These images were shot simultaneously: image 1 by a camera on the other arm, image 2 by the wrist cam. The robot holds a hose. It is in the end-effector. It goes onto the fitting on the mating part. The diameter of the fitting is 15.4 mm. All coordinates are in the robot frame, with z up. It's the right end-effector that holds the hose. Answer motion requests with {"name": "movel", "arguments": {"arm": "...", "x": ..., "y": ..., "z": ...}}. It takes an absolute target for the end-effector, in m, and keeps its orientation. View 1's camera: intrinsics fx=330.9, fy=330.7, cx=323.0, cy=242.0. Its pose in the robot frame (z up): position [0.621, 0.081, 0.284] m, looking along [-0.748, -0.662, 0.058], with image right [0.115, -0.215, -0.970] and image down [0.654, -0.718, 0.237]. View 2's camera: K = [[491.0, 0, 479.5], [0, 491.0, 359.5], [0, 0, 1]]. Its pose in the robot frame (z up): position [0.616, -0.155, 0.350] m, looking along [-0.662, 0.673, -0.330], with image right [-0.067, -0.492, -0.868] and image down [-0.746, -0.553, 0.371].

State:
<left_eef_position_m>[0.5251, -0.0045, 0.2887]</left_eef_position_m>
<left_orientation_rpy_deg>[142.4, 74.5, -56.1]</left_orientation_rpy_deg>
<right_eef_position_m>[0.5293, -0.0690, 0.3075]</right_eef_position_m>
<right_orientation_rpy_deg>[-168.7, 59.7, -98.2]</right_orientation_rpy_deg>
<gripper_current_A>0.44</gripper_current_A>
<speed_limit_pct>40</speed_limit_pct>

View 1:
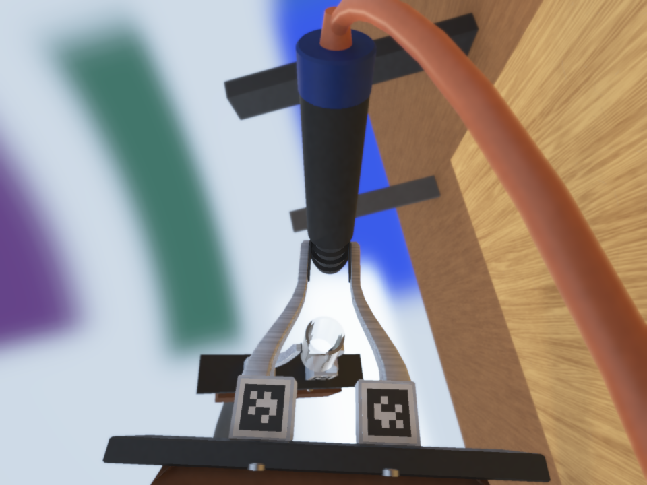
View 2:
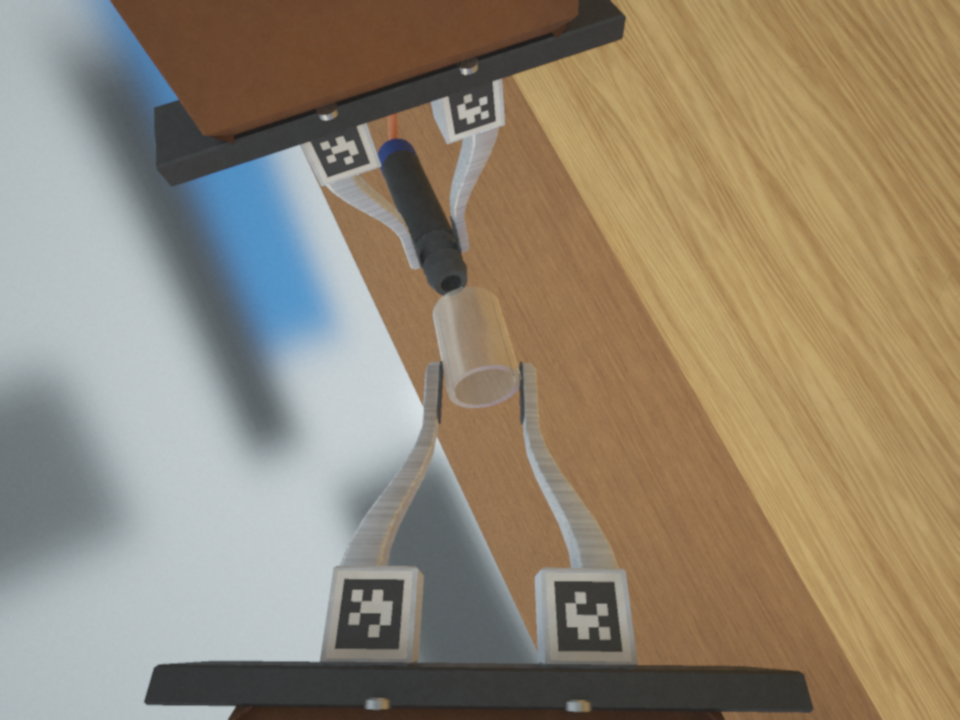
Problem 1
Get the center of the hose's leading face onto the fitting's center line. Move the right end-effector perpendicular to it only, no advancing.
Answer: {"name": "movel", "arguments": {"arm": "right", "x": 0.5103, "y": -0.0658, "z": 0.3028}}
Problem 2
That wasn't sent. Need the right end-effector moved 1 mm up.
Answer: {"name": "movel", "arguments": {"arm": "right", "x": 0.5293, "y": -0.0690, "z": 0.3085}}
